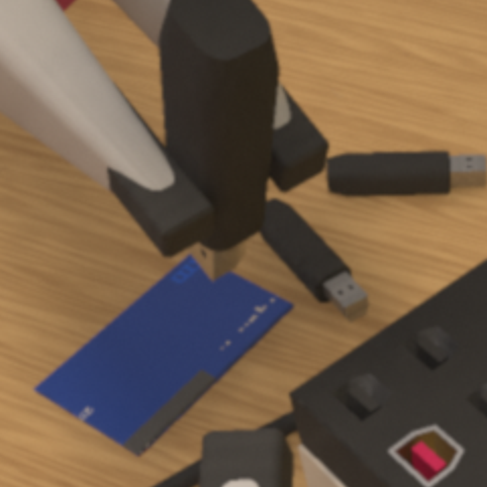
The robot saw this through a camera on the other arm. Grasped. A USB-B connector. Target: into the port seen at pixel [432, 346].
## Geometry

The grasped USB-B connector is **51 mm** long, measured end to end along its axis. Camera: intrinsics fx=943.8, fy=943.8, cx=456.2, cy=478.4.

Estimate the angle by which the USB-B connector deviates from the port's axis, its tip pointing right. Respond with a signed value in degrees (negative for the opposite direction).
-11
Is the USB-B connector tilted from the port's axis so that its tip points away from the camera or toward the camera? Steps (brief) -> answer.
If it were straight, the USB-B connector would be seen about 48° from end-on
It's seen about 29° from end-on
Its tail end leans 48 - 29 = 19° toward the camera, so its tip points away from the camera
So: Away
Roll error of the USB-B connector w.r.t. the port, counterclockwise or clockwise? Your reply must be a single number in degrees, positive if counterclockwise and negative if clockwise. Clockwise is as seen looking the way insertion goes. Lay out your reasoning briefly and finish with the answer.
Across its tip, its midline runs from x=197, y=262 to x=235, y=240
Matched to the port, that would run from x=197, y=263 to x=235, y=240
So it's rolled about 1° clockwise
So: -1
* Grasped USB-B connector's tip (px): x=216, y=251
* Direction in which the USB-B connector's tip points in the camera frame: [-0.25, 0.27, 0.93]
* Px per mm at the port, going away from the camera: 4.2
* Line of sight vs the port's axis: 41 degrees
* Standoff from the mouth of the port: 25.6 mm
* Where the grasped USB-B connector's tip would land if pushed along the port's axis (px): x=246, y=356
